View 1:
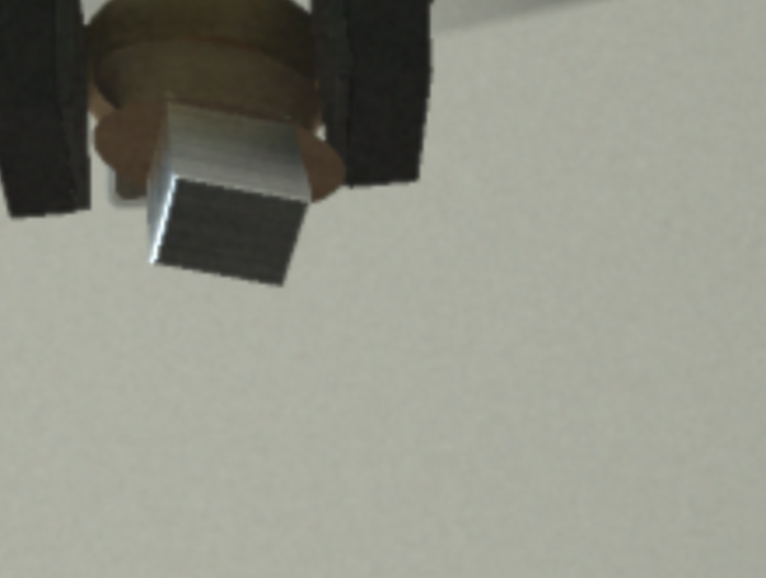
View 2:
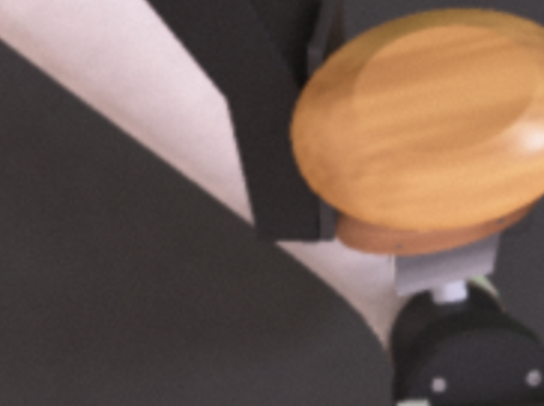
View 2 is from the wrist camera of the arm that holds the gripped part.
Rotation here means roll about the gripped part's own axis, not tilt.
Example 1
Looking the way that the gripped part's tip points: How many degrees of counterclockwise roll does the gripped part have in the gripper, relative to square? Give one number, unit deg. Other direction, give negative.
18
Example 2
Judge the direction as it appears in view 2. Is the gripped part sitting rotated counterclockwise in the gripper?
Yes
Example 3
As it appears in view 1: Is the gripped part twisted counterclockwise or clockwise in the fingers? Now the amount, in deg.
Clockwise, 18 degrees
